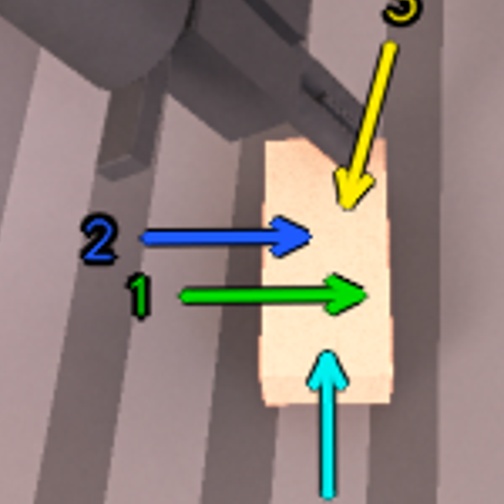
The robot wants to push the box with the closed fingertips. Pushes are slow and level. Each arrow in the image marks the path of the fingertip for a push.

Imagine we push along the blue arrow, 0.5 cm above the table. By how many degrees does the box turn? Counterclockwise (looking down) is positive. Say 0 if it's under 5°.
-16
